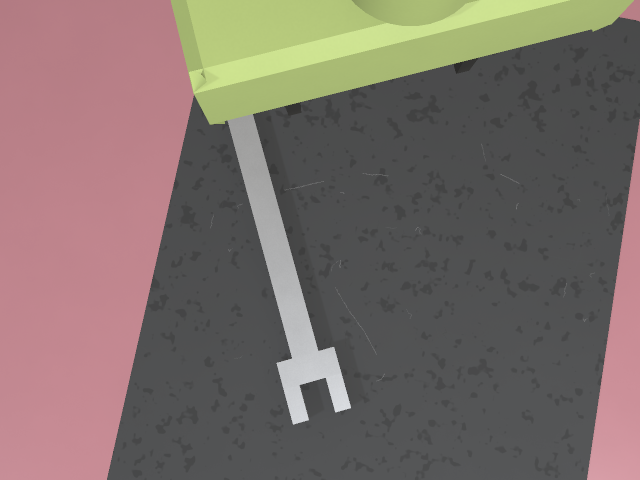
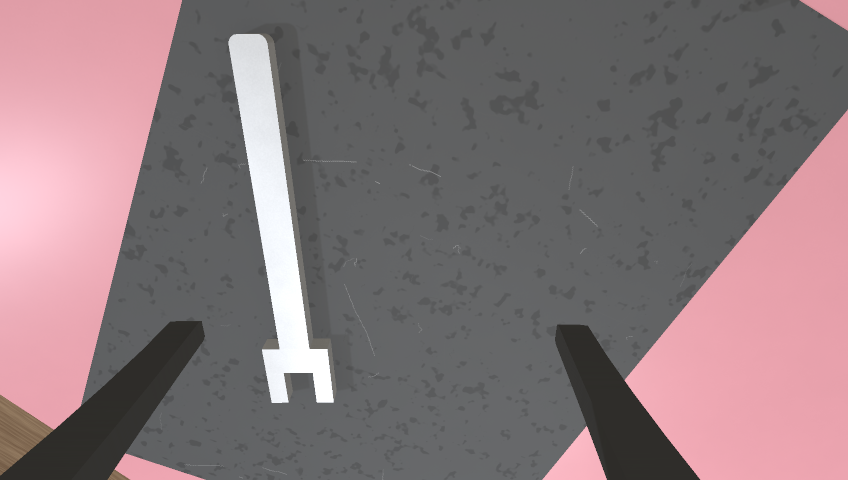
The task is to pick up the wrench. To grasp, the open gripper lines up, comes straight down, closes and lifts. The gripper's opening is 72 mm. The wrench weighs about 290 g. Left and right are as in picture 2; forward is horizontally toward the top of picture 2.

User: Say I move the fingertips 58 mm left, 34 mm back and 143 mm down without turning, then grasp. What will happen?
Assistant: It's held firmly, and lifts cleanly.
